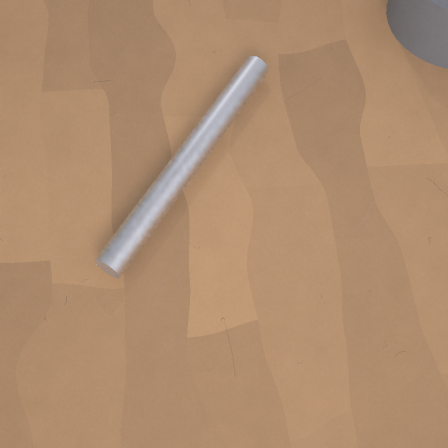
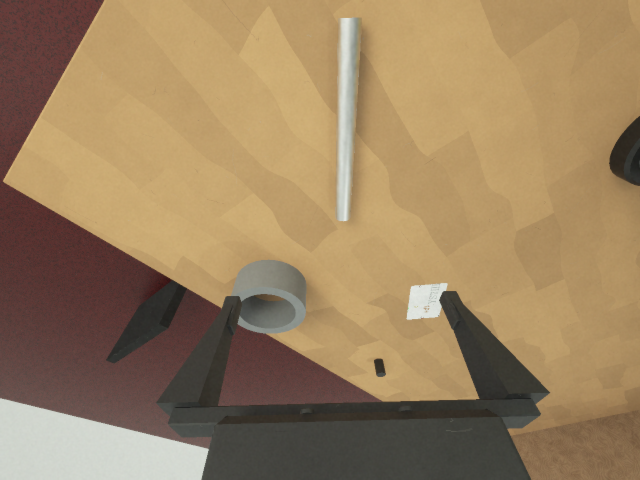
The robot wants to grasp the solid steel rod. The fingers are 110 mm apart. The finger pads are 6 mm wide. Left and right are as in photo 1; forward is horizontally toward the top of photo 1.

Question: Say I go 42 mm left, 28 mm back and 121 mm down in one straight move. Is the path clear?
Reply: Yes
